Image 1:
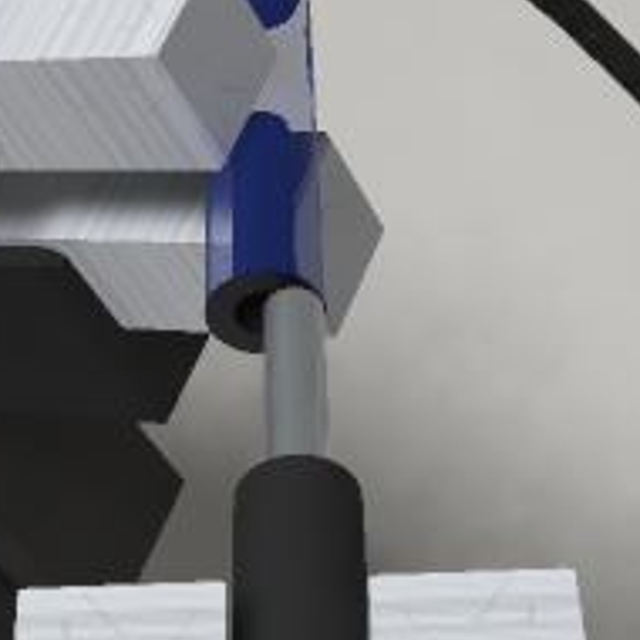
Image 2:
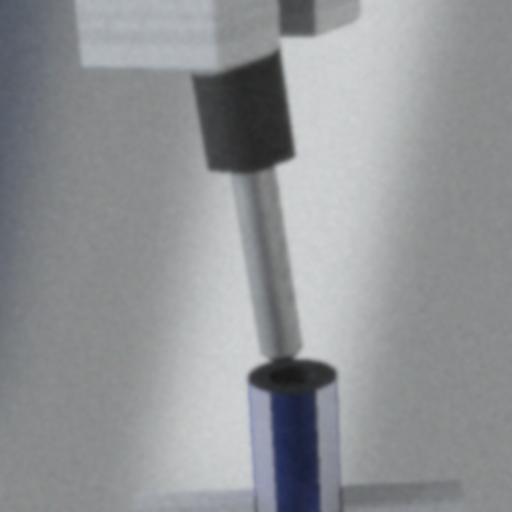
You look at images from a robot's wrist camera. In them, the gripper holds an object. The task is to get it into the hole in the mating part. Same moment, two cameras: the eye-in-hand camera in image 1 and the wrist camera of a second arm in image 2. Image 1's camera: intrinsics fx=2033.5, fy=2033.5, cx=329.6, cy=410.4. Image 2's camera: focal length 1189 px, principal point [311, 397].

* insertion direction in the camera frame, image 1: [-0.04, -0.76, 0.65]
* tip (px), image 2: [282, 355]
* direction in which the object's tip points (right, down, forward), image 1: [-0.03, -0.69, 0.73]
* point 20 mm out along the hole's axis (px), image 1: [271, 551]
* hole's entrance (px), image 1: [265, 312]
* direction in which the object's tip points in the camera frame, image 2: [0.14, 0.91, 0.38]
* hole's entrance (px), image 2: [292, 375]

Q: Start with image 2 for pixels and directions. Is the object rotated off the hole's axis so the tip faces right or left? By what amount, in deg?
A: right, 5.8 degrees

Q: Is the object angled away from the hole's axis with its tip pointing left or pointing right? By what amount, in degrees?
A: right, 5.8 degrees
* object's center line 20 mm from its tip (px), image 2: [248, 138]

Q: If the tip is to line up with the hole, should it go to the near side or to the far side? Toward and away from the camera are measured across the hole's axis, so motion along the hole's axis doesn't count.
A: near side

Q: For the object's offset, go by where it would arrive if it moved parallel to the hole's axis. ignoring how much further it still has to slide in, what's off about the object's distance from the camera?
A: it's too far
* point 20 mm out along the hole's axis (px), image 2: [282, 155]

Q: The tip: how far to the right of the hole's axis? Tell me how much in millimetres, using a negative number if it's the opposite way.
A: -0.8

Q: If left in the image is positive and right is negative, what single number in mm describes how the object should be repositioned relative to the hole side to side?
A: -0.8 mm
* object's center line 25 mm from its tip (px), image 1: [300, 587]
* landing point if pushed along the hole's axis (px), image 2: [283, 365]
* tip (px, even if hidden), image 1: [293, 305]
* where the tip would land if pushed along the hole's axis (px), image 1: [293, 294]

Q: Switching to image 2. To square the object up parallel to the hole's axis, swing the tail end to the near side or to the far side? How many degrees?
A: near side, 1.9 degrees

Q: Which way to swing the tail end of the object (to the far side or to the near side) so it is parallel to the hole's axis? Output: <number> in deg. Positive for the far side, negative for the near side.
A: -1.9
